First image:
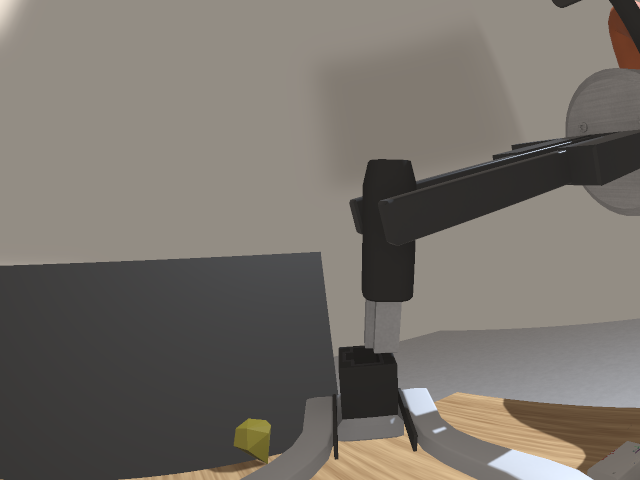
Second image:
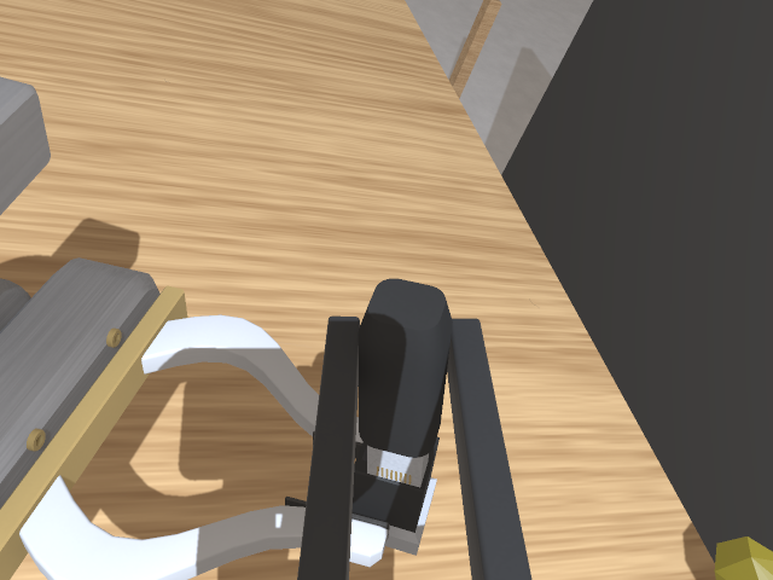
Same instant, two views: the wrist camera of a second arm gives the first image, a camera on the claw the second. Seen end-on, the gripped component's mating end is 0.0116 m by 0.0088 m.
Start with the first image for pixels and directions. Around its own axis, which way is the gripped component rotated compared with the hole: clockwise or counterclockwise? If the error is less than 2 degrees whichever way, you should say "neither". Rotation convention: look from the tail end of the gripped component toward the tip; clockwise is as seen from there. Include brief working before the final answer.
Across its tip, its midline runs from [368, 345] to [398, 344]
Matched to the hole, that would run from [368, 345] to [398, 344]
So it's rolled about 0°
Answer: neither

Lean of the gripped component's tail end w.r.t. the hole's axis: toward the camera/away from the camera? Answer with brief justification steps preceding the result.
If it were straight, the gripped component would be seen about 68° from end-on
It's seen about 66° from end-on
Its tail end leans 68 - 66 = 2° toward the camera, so its tip points away from the camera
Answer: toward

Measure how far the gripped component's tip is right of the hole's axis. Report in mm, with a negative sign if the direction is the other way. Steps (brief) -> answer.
Tip at [383, 344], hole at [365, 355]
Gap along the axis ≈ 2.1 mm
Pushed straight in, it lands at [383, 351]
Its miss has a component of 18.2 px right
Scale that way ≈ 3.53 px/mm
Offset = 18.2 / 3.53 = 5.2 mm
Answer: 5.2

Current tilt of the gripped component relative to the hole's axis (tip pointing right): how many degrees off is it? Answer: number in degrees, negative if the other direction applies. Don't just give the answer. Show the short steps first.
Tip at [383, 344]
50 mm back along its center line: [388, 163]
If it were straight, that would be at [371, 164]
The difference has a component of 16.5 px right
At about 3.76 px/mm, that's 16.5 / 3.76 = 4.4 mm
Its tail end leans asin(4.4 / 50) = 5° that way, so its tip points left
Answer: -5

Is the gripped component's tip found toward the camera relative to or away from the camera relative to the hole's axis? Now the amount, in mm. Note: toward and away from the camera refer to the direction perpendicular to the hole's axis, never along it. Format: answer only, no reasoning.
away, 1.8 mm

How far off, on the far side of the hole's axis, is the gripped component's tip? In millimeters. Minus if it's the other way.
1.8
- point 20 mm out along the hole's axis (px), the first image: [361, 286]
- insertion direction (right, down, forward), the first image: [0.08, 0.99, 0.07]
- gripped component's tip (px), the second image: [397, 467]
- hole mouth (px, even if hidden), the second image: [397, 453]
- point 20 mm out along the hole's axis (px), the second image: [407, 392]
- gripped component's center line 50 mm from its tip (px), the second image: [407, 305]
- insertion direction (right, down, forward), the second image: [-0.10, 0.75, 0.66]
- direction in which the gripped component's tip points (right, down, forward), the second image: [-0.02, 0.70, 0.71]
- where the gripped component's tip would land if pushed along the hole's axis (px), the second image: [396, 473]
